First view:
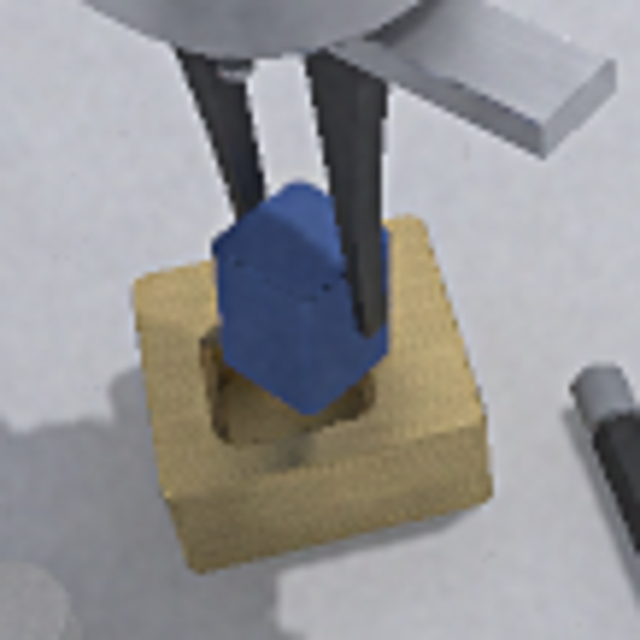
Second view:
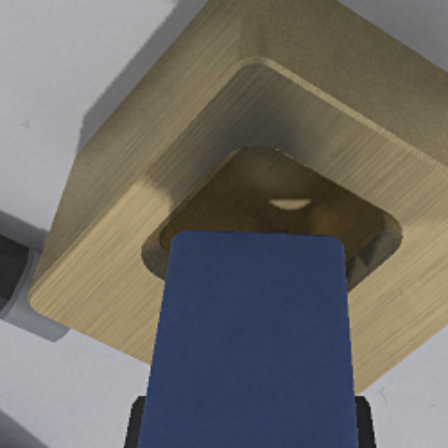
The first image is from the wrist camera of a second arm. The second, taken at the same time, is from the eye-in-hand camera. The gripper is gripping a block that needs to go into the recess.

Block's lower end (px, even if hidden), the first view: (307, 353)
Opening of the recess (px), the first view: (285, 369)
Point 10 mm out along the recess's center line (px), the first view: (277, 332)
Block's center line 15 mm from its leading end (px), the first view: (304, 291)
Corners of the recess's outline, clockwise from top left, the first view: (206, 333), (340, 302), (368, 407), (227, 441)
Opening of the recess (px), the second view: (271, 246)
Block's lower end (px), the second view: (258, 279)
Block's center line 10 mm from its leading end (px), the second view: (254, 376)
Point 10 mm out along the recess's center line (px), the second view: (271, 332)
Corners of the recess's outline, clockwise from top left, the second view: (252, 149), (398, 233), (287, 330), (145, 258)
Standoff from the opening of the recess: 1.6 mm
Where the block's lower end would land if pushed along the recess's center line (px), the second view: (258, 267)
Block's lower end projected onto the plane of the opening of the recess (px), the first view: (308, 359)
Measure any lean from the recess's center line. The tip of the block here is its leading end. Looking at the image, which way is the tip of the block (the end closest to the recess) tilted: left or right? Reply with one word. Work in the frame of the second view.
right
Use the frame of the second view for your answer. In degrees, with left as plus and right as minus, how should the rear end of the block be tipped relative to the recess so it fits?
-2°
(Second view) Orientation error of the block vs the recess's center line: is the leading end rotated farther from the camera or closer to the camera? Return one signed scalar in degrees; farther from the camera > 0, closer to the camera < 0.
-6
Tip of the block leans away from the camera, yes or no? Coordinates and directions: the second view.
No
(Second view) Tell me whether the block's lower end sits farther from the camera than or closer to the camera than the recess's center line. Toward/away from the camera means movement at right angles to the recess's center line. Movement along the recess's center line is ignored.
Farther
